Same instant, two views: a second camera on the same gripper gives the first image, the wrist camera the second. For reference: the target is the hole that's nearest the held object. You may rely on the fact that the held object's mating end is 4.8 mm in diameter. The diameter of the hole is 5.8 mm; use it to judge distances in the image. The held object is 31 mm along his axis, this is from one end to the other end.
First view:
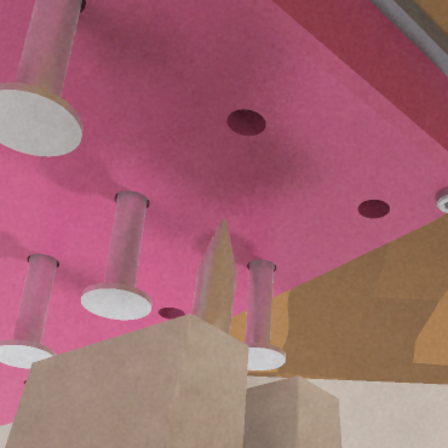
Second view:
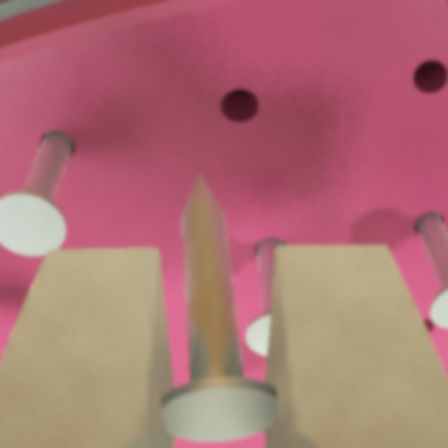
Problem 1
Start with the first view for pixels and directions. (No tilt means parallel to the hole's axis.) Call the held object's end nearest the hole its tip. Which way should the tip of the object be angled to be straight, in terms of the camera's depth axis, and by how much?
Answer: Away from the camera, 7°
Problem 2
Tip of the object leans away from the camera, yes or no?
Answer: No
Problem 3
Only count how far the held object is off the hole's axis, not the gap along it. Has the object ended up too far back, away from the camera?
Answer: No
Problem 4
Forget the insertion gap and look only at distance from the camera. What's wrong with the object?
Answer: Too close to the camera.
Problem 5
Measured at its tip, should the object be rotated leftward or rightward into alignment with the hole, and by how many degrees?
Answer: Leftward, 2°
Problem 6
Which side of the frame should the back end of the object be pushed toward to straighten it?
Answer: Right
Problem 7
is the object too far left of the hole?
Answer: yes
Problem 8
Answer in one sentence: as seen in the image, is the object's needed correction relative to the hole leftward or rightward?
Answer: Its needed correction is rightward.
